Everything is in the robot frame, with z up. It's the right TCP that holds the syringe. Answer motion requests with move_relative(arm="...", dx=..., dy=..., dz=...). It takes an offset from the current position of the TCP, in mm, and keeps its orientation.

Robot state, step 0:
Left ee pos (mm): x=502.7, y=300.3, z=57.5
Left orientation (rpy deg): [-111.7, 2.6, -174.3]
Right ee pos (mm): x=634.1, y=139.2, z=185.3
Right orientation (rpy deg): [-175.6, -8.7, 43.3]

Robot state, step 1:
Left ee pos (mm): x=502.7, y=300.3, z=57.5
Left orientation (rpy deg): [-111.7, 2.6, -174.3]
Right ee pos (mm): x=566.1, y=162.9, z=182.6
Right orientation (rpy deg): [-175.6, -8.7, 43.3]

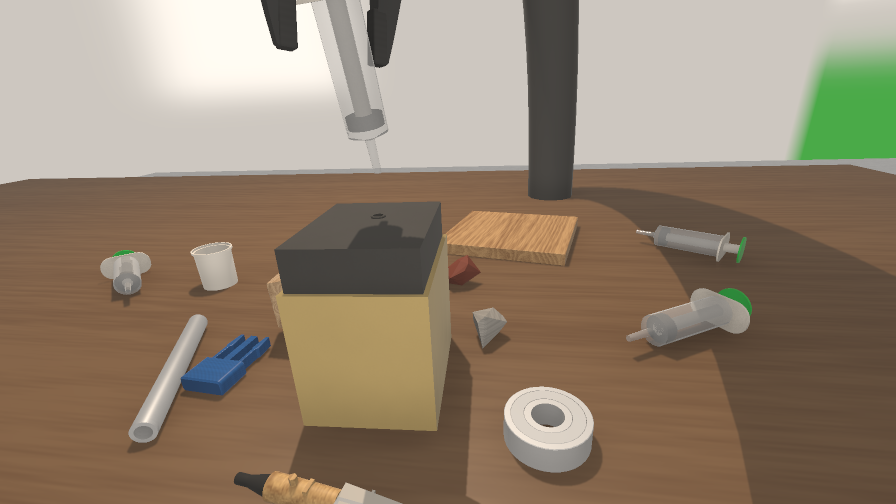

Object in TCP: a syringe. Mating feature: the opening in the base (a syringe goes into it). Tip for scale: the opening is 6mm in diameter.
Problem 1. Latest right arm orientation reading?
[-175.6, -8.7, 43.3]
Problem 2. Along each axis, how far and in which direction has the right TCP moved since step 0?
x=-68.0, y=23.7, z=-2.7
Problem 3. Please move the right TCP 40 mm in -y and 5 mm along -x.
move_relative(arm="right", dx=-5.0, dy=-40.0, dz=0.0)
